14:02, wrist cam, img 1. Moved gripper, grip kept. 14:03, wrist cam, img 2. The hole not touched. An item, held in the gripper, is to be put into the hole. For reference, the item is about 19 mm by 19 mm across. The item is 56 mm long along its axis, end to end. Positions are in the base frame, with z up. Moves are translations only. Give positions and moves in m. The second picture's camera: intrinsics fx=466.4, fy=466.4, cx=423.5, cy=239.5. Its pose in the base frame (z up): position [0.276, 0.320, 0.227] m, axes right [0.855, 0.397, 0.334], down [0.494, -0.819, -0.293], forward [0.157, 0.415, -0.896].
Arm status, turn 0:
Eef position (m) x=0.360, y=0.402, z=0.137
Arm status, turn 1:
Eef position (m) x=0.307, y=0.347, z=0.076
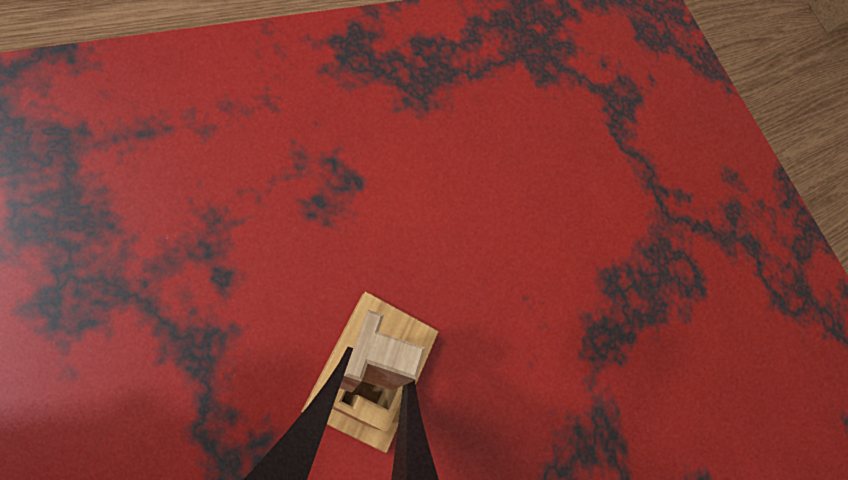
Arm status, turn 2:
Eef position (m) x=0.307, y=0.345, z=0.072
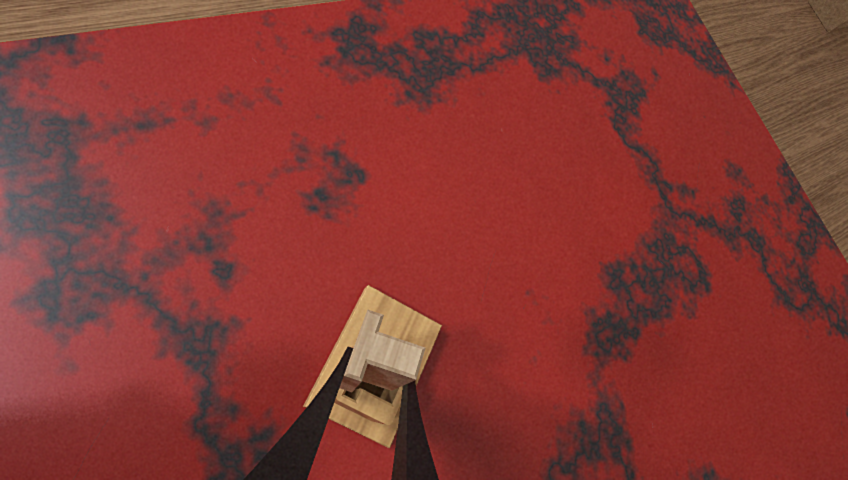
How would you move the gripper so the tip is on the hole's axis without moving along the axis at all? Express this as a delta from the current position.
x=0.006, y=-0.002, z=0.000
